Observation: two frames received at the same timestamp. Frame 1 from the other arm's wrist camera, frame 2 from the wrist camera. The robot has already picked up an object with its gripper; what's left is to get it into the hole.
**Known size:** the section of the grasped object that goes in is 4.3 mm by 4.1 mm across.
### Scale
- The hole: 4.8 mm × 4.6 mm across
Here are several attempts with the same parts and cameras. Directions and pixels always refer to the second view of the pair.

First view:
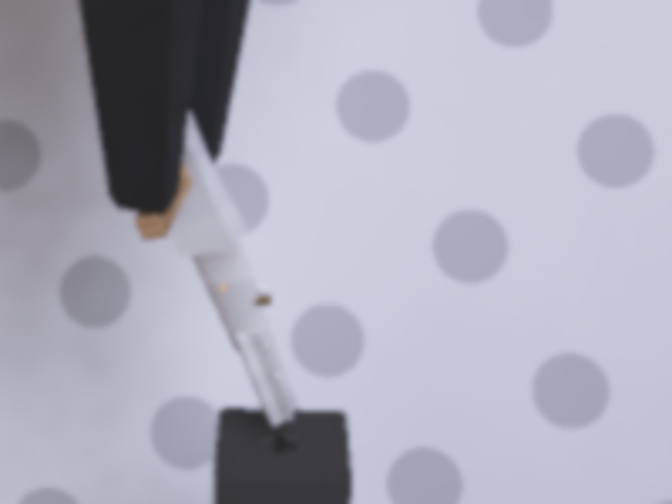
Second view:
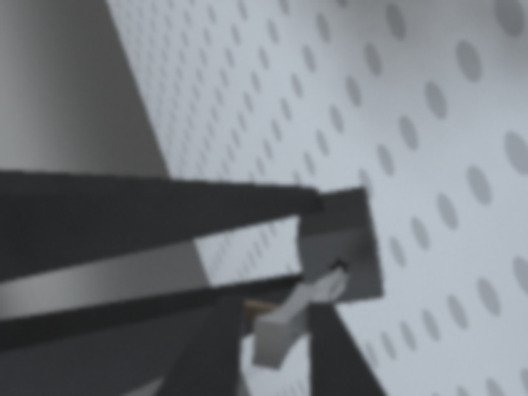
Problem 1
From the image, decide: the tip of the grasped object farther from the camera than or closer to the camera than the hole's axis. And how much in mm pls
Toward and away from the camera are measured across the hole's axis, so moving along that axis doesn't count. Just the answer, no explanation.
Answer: 0.0 mm

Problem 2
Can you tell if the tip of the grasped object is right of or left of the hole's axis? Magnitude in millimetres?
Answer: 0.0 mm

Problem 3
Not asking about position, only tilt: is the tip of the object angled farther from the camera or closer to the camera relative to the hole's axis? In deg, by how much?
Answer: Farther, 16 deg

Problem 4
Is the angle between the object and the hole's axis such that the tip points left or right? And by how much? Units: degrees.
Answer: Right, 12 deg
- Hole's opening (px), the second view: (339, 268)

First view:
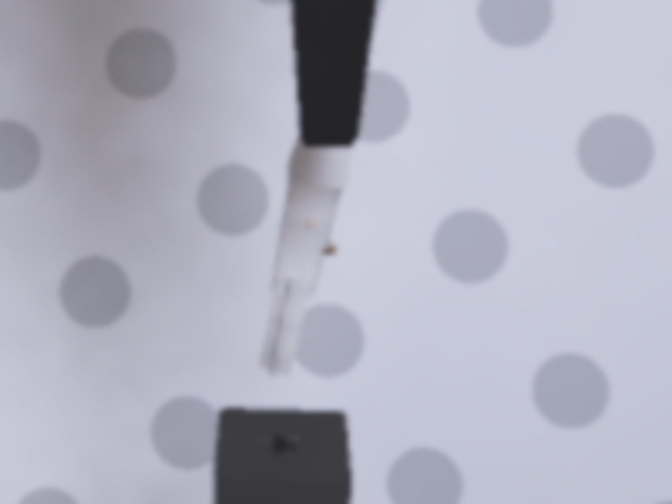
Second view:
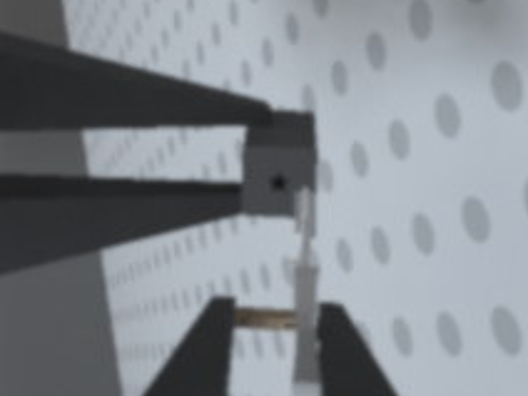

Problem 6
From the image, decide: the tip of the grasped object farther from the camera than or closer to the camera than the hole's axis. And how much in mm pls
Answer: Closer, 0.7 mm

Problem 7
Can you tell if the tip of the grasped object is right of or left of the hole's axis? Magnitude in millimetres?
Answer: Right, 5.5 mm

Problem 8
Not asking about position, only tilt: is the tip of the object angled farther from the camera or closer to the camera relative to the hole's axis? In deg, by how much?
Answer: Closer, 10 deg

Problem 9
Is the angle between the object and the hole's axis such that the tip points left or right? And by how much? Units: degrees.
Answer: Right, 1 deg
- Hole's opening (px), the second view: (279, 183)
